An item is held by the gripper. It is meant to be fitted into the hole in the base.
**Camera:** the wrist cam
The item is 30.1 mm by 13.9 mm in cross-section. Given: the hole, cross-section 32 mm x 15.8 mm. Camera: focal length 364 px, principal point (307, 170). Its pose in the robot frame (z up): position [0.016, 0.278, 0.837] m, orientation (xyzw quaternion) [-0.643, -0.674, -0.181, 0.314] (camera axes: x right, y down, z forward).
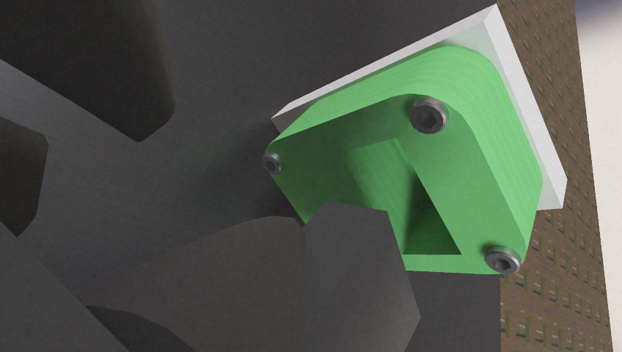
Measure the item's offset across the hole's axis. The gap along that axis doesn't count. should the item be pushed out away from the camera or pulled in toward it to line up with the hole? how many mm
pulled in toward the camera, 3 mm
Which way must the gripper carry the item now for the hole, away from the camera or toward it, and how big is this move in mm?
Toward the camera, 3 mm.
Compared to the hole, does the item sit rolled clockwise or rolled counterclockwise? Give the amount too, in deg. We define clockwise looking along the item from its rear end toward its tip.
14 degrees clockwise
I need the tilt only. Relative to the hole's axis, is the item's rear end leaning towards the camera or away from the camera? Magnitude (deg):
1 degree away
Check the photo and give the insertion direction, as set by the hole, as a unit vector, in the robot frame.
[-0.68, 0.73, 0.00]
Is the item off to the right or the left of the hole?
It's off to the right.
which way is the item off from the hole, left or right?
right
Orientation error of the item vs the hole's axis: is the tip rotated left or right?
right
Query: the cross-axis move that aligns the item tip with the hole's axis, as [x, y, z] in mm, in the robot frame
[-2.5, -2.3, 1.4]
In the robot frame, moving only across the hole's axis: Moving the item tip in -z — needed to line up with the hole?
no
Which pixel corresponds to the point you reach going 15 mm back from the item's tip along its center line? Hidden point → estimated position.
(337, 318)
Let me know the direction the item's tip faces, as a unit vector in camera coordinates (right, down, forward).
[0.58, -0.58, 0.57]
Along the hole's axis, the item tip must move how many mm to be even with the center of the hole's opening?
14 mm
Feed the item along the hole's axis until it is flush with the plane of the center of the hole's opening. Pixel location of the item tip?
(401, 215)
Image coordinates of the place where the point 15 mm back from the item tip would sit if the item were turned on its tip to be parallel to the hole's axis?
(341, 320)
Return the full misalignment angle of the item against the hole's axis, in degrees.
3
